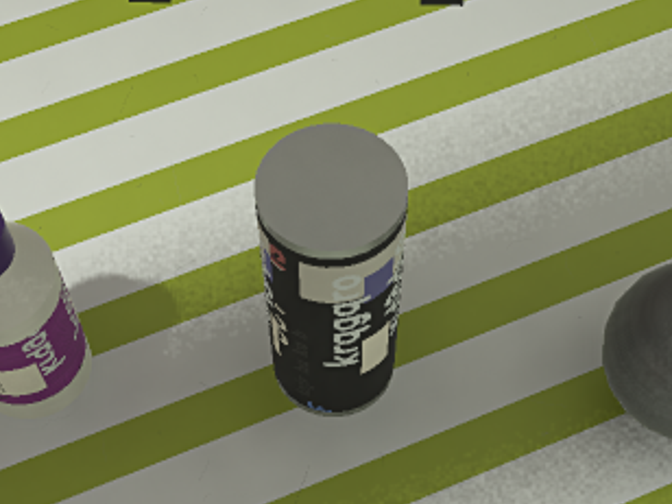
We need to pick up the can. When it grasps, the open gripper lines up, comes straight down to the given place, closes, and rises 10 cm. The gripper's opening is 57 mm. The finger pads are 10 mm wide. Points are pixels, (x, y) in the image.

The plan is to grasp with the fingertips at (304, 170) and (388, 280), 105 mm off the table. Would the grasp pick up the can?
Yes
